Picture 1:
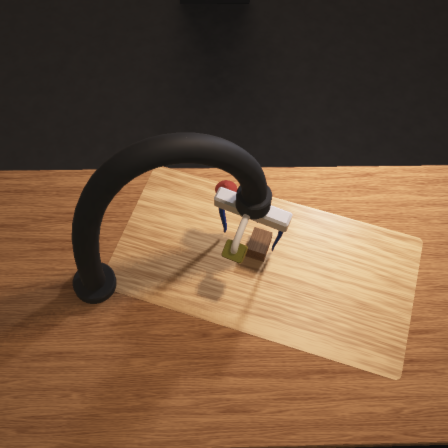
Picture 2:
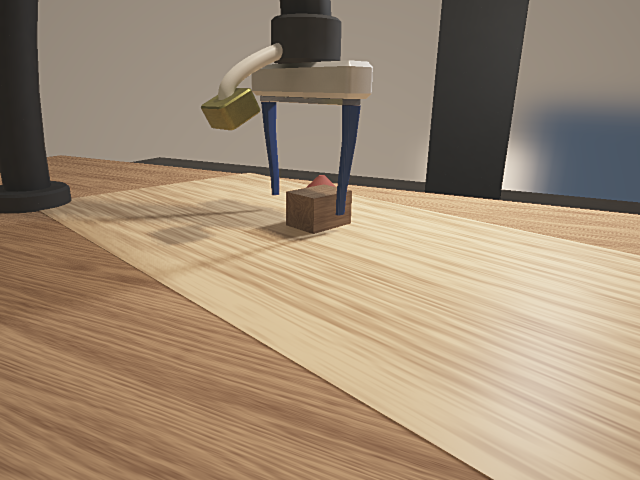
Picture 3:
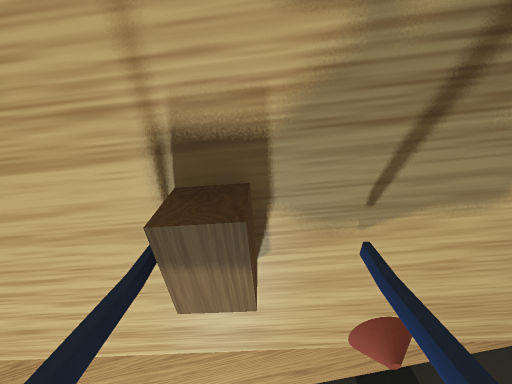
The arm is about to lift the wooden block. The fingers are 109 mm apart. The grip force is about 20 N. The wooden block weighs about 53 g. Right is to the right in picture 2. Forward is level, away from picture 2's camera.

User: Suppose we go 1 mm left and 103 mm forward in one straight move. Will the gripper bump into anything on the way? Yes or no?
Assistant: Yes
